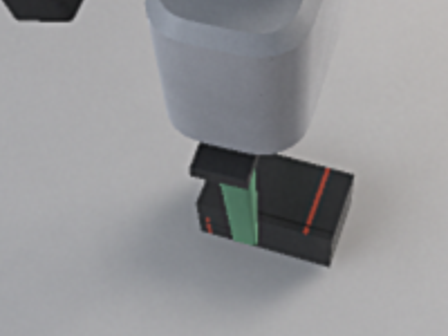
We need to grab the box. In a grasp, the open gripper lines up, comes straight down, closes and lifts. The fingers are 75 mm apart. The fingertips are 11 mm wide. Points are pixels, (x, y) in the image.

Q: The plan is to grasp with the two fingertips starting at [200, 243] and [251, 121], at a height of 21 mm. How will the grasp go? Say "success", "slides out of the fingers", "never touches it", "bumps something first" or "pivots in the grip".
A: success
